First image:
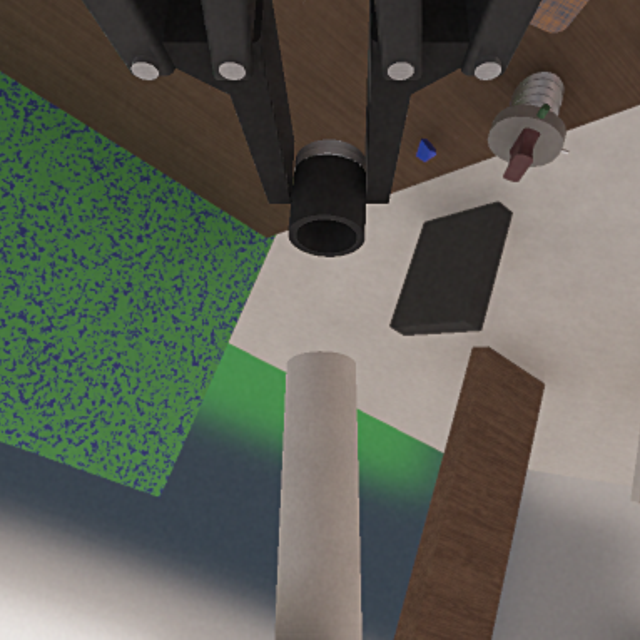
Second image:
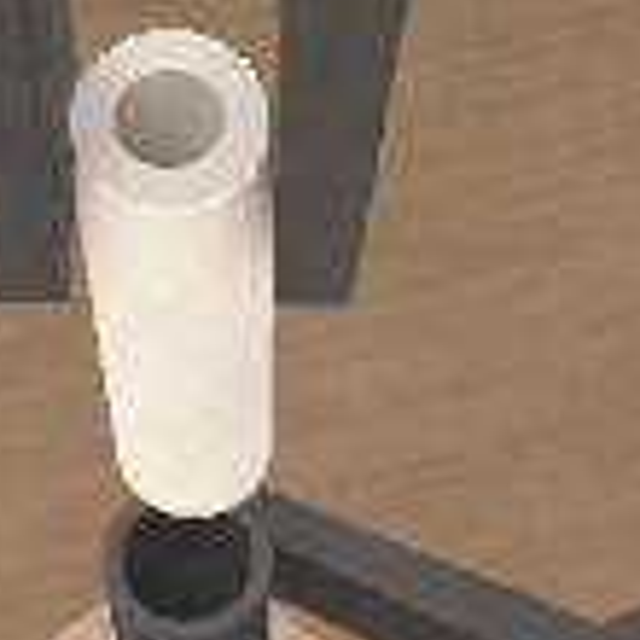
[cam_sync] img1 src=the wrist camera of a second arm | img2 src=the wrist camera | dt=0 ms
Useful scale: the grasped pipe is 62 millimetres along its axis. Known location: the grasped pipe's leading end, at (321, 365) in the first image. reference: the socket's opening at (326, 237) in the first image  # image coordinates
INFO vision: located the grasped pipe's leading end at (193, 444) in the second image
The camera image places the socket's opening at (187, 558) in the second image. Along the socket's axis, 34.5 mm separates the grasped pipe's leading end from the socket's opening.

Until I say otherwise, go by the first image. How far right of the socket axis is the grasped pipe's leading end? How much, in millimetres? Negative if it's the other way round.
0.6
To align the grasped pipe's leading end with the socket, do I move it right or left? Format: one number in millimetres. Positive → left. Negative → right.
0.6
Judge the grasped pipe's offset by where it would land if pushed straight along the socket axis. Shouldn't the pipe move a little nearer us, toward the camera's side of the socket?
No
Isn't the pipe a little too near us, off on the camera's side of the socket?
Yes
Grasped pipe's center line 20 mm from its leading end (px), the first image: (320, 460)
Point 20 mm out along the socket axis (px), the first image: (322, 309)
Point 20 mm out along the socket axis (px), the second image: (182, 487)
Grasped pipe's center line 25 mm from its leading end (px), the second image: (185, 337)
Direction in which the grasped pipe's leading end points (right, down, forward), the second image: [0.00, 0.37, 0.93]
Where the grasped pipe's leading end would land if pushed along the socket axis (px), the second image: (201, 572)
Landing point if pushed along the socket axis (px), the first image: (329, 232)
